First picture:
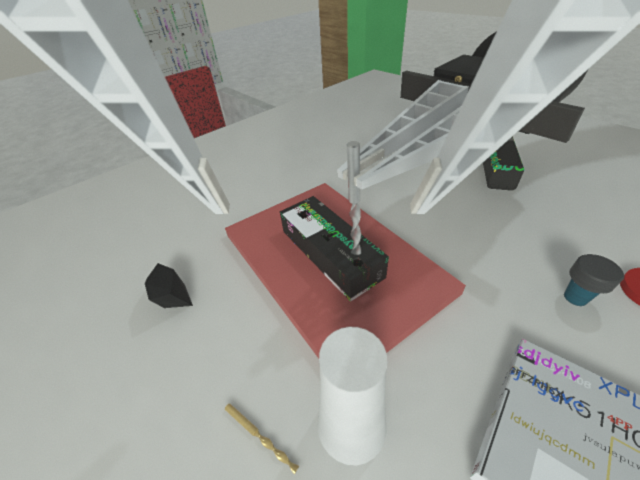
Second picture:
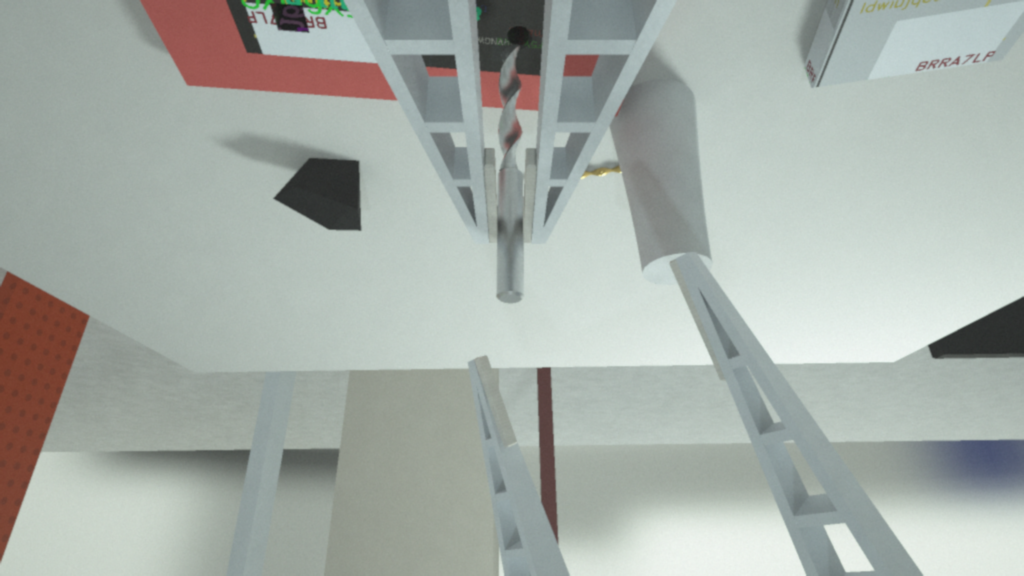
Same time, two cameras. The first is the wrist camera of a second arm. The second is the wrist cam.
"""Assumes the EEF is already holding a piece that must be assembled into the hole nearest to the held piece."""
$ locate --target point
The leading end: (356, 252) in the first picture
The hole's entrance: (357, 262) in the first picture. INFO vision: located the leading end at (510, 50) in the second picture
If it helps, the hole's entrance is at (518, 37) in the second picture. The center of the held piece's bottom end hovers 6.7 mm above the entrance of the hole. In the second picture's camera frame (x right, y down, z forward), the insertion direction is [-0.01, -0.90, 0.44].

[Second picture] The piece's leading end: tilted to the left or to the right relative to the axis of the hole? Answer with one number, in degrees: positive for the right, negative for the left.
+0.6
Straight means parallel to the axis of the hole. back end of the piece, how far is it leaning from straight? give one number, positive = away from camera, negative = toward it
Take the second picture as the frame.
+2.2°
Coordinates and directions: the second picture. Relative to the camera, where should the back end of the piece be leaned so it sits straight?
Toward the camera
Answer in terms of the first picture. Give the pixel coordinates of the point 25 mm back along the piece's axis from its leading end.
(355, 225)
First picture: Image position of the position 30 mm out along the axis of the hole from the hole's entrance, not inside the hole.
(358, 229)
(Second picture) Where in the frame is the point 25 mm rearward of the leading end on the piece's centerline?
(510, 116)
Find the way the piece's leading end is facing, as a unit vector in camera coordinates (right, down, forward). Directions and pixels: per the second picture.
[0.00, -0.92, 0.40]
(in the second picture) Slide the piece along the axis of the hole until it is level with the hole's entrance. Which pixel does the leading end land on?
(510, 35)
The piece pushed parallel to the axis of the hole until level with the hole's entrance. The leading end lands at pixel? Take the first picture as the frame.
(355, 259)
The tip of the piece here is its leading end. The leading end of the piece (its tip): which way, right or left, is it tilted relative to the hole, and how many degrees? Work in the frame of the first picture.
Right, 1.9°
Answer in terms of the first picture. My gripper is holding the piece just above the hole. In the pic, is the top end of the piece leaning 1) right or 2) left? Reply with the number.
2
